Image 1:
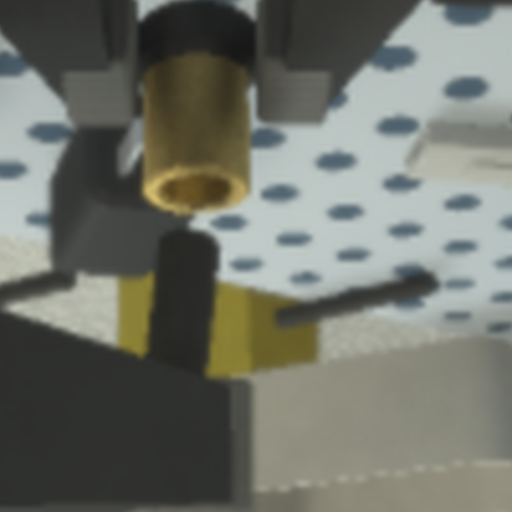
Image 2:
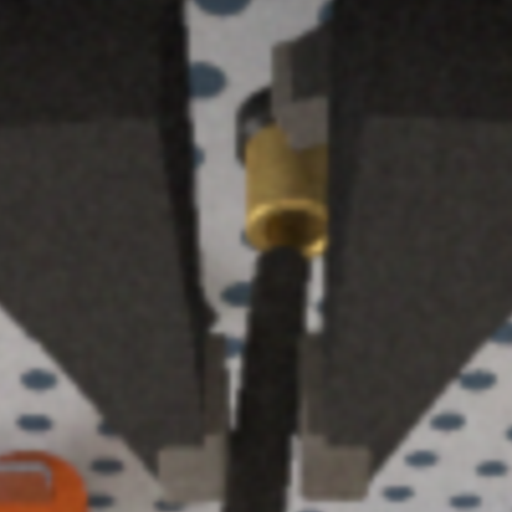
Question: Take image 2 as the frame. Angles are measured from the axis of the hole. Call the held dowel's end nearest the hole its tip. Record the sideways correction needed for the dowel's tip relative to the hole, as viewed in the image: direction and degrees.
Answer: Left, 6°
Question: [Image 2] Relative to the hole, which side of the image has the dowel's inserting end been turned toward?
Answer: Right
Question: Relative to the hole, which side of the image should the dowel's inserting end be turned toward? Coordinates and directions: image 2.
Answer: Left
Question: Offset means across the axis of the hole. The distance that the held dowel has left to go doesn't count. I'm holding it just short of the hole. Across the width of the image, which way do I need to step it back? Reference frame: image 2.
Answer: To the right.
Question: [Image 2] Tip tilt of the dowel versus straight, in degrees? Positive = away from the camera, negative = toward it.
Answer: +4°
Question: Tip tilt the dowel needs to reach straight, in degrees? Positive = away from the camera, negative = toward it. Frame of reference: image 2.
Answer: -4°
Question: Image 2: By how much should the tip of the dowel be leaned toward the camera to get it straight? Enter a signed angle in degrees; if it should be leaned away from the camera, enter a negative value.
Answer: 4°
